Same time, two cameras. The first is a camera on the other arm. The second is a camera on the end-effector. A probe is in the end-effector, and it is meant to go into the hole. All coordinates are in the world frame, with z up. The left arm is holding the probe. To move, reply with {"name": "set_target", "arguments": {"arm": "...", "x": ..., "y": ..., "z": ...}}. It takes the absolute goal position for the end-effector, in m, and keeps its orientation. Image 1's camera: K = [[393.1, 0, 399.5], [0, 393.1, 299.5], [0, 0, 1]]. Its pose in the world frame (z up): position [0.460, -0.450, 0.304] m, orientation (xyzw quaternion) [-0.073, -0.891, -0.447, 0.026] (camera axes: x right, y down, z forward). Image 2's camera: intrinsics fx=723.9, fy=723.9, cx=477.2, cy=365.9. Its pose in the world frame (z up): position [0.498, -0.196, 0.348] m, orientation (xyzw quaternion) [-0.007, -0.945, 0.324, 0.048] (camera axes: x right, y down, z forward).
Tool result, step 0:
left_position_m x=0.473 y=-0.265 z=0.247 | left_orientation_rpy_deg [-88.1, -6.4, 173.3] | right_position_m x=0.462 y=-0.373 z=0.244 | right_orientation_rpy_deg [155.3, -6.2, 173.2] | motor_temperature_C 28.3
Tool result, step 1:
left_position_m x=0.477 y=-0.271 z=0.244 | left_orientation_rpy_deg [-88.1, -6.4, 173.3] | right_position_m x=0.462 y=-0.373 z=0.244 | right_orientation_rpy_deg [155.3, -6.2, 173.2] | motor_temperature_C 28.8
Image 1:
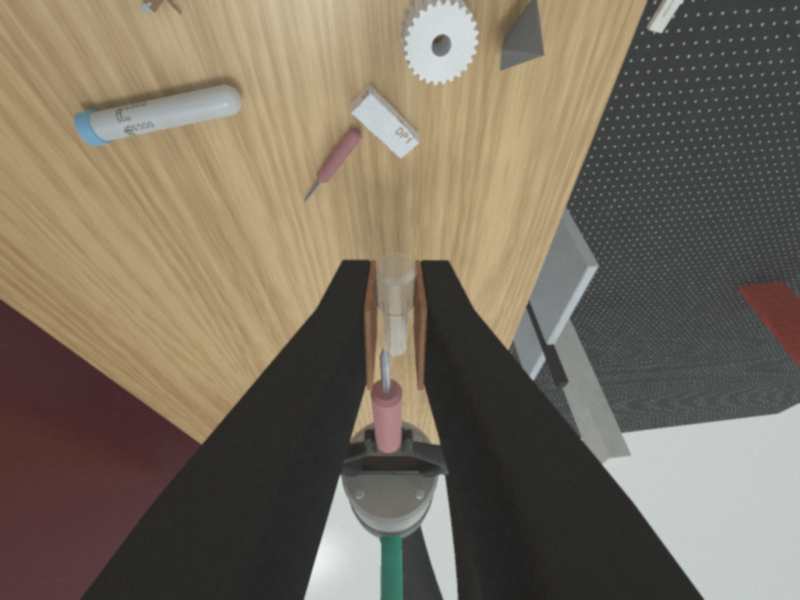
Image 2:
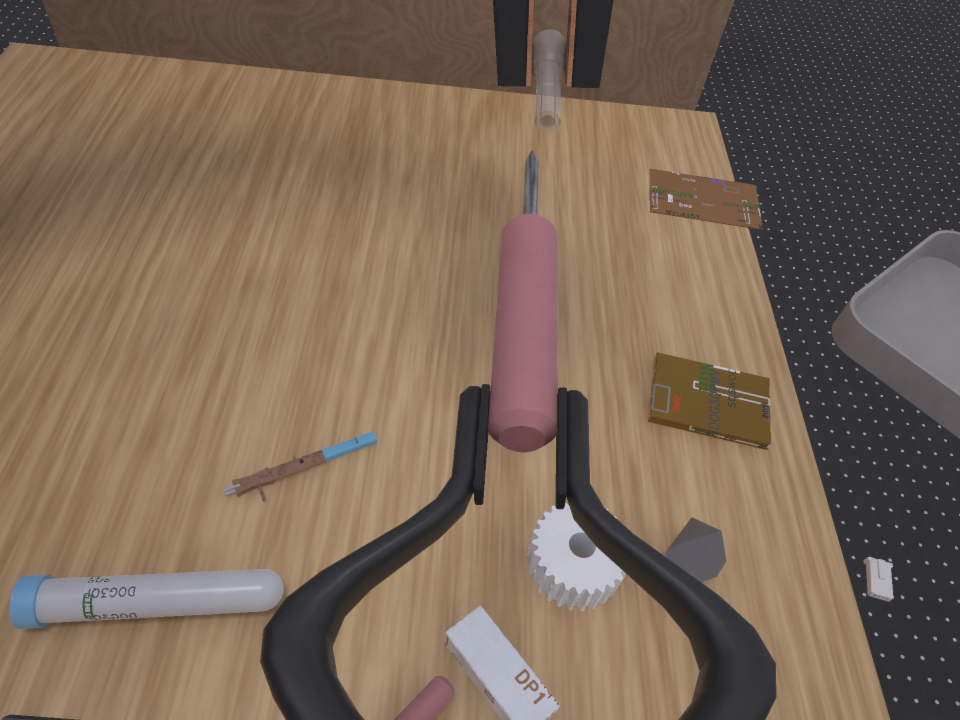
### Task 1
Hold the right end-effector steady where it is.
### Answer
{"name": "set_target", "arguments": {"arm": "right", "x": 0.462, "y": -0.373, "z": 0.244}}
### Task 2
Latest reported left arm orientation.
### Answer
[-88.1, -6.4, 173.3]
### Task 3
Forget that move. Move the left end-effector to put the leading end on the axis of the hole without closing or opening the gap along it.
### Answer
{"name": "set_target", "arguments": {"arm": "left", "x": 0.474, "y": -0.271, "z": 0.248}}
